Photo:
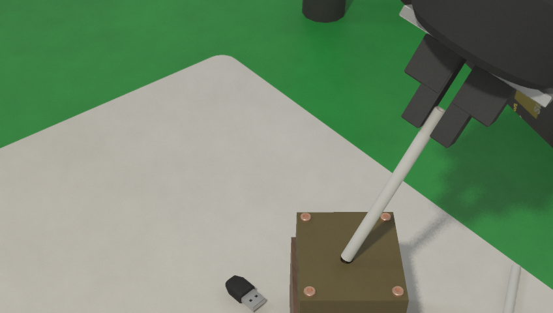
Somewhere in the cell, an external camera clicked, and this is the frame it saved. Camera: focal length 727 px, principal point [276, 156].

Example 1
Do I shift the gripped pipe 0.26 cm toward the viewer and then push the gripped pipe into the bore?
Not yet. That move goes the wrong way. Tilt the gripped pipe's upper end 22° to the left and 16° toward the viewer, pivoting on its bottom. Move the gripped pipe 0.26 cm away from the viewer. Then push it straight in.
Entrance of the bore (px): [346, 258]
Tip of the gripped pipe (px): [346, 257]
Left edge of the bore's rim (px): [340, 257]
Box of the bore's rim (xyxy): [340, 253, 353, 262]
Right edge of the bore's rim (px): [353, 259]
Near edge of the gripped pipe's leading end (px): [346, 261]
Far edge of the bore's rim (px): [347, 253]
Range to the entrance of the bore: 43.6 cm
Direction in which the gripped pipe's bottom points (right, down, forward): [-0.42, 0.79, 0.45]
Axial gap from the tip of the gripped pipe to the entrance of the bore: 0.35 cm
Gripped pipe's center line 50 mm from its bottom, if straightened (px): [352, 196]
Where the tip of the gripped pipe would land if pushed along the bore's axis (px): [345, 261]
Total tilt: 27°
